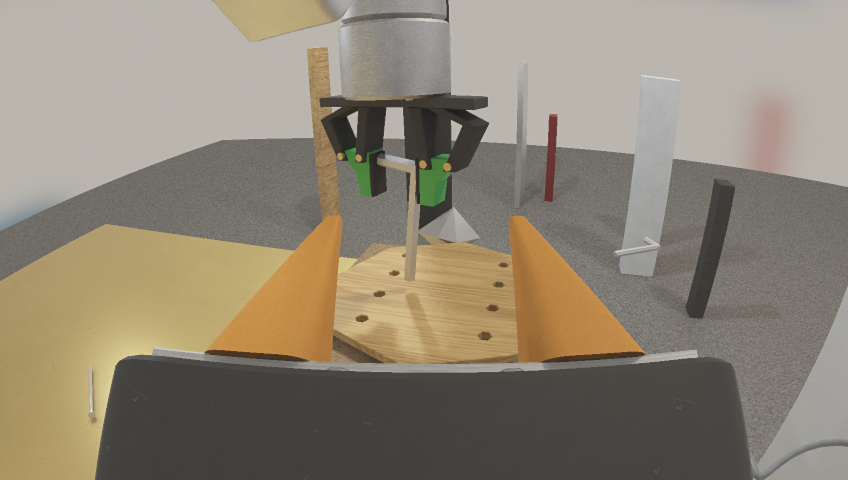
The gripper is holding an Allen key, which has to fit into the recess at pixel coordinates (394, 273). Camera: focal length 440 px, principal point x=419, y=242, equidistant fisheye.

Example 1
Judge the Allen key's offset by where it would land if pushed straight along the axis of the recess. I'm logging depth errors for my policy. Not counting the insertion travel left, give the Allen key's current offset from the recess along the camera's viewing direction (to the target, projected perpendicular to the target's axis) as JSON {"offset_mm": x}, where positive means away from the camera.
{"offset_mm": -25.5}

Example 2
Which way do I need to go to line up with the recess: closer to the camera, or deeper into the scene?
Deeper into the scene.

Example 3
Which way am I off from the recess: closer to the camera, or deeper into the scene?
Closer to the camera.

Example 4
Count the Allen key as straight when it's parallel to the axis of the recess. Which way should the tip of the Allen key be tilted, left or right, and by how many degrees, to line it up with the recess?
Right, 5 degrees

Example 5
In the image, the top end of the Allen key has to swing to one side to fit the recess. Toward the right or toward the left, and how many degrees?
Toward the left, 5°

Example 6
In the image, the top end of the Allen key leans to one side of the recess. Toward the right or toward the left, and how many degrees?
Toward the right, 5°

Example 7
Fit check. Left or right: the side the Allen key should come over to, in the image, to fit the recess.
Left

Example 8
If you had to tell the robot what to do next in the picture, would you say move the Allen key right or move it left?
I'd say move it left.

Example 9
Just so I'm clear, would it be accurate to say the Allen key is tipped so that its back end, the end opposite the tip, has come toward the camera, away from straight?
Yes

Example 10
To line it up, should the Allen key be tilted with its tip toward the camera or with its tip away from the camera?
Tilt it 2° with its tip toward the camera.
